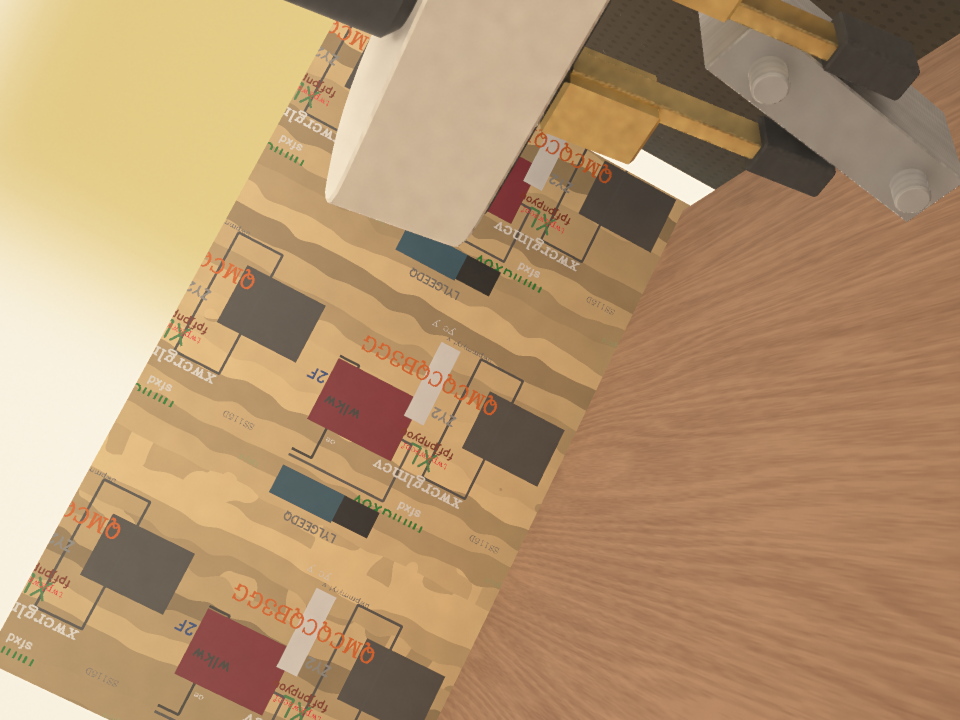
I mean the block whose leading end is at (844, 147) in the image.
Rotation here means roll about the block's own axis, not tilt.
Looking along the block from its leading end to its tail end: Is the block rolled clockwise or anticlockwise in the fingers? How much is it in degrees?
15 degrees clockwise
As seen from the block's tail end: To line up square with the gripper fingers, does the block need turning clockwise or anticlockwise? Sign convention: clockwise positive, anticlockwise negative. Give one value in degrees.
15
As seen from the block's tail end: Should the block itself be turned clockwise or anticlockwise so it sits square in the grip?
Clockwise
